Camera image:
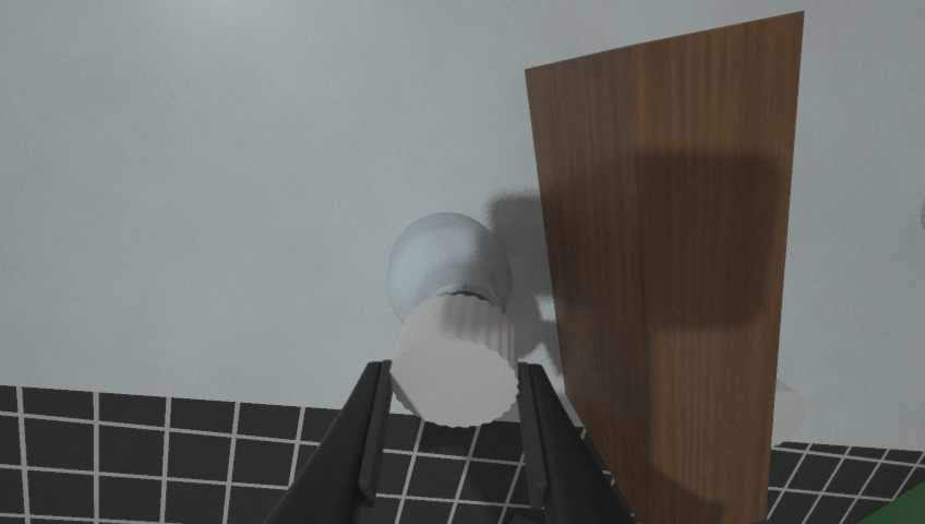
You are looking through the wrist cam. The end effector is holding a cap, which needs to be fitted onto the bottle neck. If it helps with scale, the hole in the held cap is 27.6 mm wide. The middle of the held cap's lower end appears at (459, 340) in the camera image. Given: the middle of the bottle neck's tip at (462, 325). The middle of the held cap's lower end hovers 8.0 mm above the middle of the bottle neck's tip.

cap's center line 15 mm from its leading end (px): (453, 381)
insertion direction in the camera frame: [-0.13, -0.34, 0.93]
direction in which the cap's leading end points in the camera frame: [0.09, -0.55, 0.83]
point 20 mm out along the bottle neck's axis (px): (472, 362)
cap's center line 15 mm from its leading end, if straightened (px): (467, 370)
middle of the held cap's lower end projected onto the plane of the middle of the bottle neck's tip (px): (455, 326)
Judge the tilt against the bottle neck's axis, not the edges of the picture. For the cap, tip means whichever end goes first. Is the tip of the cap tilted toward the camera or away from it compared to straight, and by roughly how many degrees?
Toward the camera, 10.4°
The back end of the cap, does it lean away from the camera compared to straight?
Yes
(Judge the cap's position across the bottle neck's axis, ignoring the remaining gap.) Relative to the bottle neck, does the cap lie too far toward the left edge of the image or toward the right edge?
It lies too far toward the left edge.
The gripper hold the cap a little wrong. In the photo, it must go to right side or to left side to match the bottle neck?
Right side
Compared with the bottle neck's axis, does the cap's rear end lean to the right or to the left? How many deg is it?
left, 15.2°
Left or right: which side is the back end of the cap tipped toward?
Left
